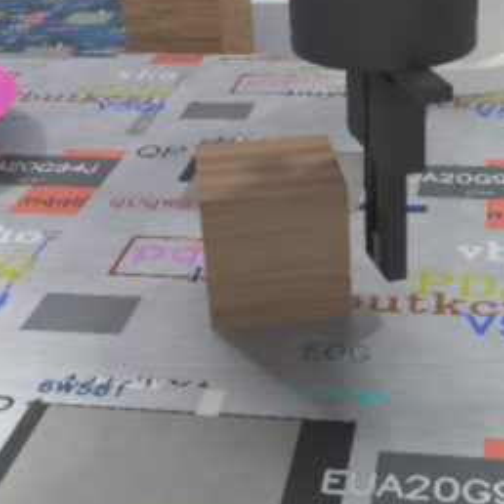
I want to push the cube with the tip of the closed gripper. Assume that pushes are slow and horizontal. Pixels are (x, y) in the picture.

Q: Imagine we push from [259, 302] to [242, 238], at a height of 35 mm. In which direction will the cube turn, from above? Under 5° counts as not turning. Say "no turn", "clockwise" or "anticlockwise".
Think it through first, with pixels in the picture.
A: In the picture, it goes mostly up.
The center of mass is at [271, 228]. Projected to the push's height, it's at [270, 216].
The push's line passes left of the center of mass.
Pushing up, left of the center of mass, turns it clockwise.
Answer: clockwise
